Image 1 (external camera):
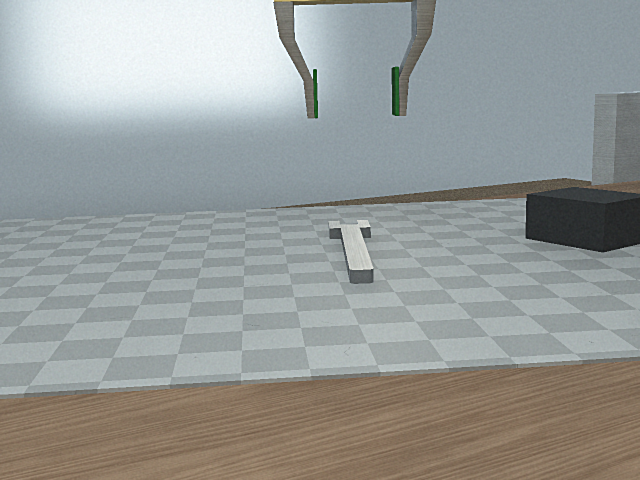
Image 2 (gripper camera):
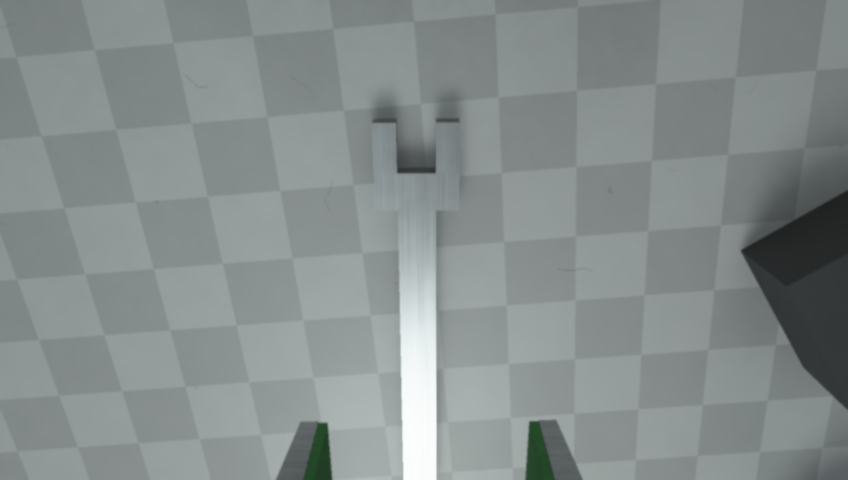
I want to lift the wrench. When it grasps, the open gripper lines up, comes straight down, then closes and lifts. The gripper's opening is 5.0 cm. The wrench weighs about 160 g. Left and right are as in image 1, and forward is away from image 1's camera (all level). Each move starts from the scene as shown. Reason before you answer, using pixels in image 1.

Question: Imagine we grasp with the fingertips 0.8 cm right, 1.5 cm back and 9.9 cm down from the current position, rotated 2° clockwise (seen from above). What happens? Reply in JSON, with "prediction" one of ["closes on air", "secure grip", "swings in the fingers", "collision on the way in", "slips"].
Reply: Open fingertips: (334, 268) and (410, 266)
Their height above the table: -0.9 cm
Way in: a finger hits the table at (411, 249).
Answer: {"prediction": "collision on the way in"}

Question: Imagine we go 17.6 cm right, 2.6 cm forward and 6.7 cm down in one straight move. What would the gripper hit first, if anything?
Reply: Path of the gripper's tip: (355, 116) to (604, 203)
Height above the table: 9.0 cm to 2.3 cm
After 16.5 cm, a finger hits the box at (539, 195).
Answer: The box

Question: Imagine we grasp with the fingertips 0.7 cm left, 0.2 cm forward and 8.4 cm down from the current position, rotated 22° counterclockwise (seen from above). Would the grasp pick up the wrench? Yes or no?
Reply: Open fingertips: (314, 245) and (381, 237)
Their height above the table: 0.5 cm
Way in: clear.
The fingers overlap it by 0.3 cm from their tips.
Width at the pads: 2.2 cm
Once gripped, the pads press on it head-on.
Weight: about 160 g
Center of mass: (353, 244), 0.7 cm horizontally from the middle of where it's gripped
The pads can hold that.
Answer: Yes
